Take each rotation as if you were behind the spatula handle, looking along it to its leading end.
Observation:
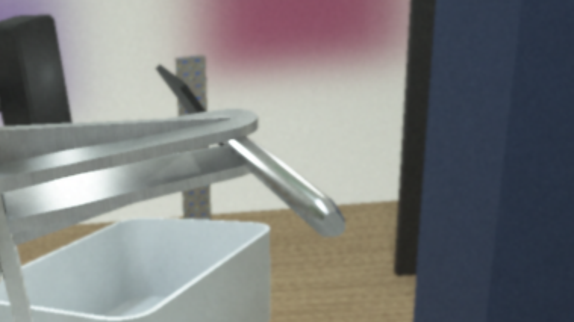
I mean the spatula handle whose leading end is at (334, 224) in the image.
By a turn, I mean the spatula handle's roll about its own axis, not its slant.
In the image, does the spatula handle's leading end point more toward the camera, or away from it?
Toward

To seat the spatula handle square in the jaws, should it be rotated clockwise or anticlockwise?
Anticlockwise
